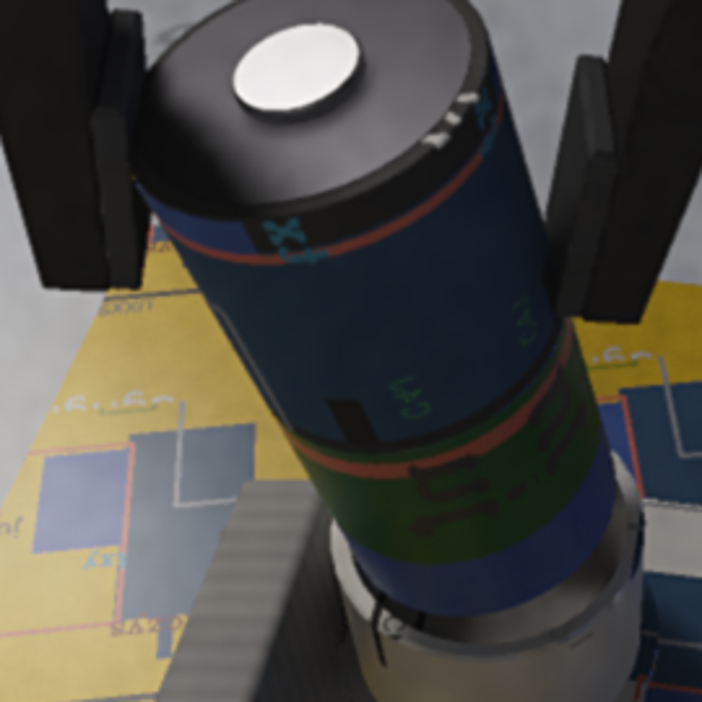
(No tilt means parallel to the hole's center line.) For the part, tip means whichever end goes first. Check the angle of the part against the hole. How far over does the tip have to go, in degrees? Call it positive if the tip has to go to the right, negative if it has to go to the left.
-11°

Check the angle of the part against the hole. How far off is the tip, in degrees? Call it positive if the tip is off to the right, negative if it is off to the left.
+11°

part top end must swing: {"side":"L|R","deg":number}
{"side":"R","deg":11}
